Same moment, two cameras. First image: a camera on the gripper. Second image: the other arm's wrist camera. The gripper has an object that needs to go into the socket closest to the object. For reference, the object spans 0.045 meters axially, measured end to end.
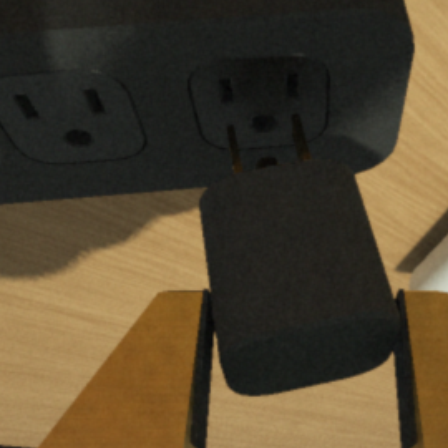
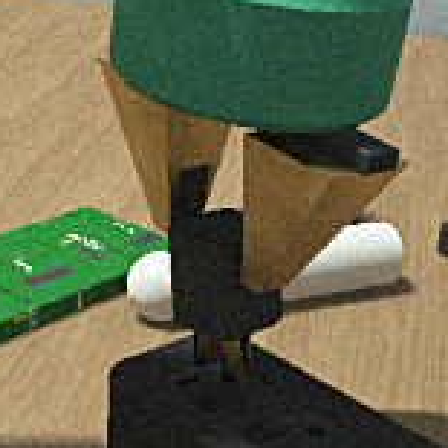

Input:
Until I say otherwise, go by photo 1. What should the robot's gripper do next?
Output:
Tilt the object's rear end 7° left and 3° to the far side, pivoting on its tip. Move the object 7 mm to the near side. Then push it straight in.
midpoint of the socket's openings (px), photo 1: [261, 106]
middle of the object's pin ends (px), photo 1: [264, 144]
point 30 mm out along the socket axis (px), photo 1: [270, 243]
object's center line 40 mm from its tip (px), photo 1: [306, 331]
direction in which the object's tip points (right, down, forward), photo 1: [-0.21, -0.77, 0.60]
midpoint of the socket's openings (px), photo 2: [213, 384]
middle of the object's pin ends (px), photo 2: [230, 364]
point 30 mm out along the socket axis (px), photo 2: [220, 295]
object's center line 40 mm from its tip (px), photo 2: [223, 241]
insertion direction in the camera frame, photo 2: [-0.06, 0.89, 0.44]
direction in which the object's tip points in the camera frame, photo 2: [0.06, 0.92, 0.40]
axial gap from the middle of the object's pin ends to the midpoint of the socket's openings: 5 mm
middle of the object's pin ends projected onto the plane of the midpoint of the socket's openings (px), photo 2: [229, 377]
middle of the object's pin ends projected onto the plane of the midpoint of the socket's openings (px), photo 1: [263, 126]
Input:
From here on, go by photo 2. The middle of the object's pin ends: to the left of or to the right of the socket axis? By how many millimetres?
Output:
right, 5 mm
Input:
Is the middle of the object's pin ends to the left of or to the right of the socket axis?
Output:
right
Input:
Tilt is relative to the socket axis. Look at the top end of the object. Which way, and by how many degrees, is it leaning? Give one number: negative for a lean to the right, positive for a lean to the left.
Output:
+7°
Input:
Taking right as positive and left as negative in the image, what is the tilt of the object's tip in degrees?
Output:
7°
